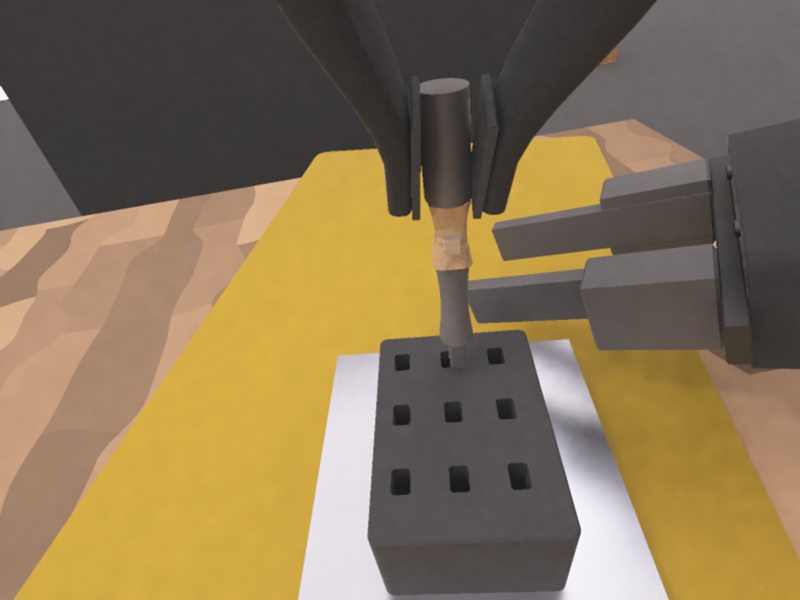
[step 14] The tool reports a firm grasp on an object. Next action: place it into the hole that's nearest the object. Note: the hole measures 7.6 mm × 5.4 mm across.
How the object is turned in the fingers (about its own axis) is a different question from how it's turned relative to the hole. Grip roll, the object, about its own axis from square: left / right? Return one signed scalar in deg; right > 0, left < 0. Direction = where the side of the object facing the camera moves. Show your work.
Across its leading end, its midline runs from [450, 361] to [465, 360]
Square in the fingers, that would run from [450, 361] to [465, 360]
So it's rolled about 0°
Answer: 0

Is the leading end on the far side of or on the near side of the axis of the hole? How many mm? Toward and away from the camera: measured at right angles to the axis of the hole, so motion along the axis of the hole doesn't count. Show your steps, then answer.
Leading end at [457, 361], hole at [448, 359]
Gap along the axis ≈ 2.9 mm
Pushed straight in, it lands at [458, 367]
Its miss has a component of 8.3 px to the near side
Scale that way ≈ 2.22 px/mm
Offset = 8.3 / 2.22 = 3.7 mm
Answer: Near side, 3.7 mm

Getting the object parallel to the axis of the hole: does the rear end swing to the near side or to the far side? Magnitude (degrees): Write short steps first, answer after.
If it were straight, the object would be seen about 43° from end-on
It's seen about 48° from end-on
Its rear end leans 48 - 43 = 5° to the far side, so its leading end points to the near side
Answer: Near side, 5°
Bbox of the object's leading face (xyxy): [449, 353, 466, 369]
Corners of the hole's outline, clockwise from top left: [440, 351], [455, 350], [457, 367], [441, 368]
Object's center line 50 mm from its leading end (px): [449, 221]
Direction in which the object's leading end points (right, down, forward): [0.11, 0.82, 0.56]
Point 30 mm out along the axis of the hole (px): [443, 290]
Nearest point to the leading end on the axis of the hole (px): [448, 353]
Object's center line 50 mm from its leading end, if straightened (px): [450, 229]
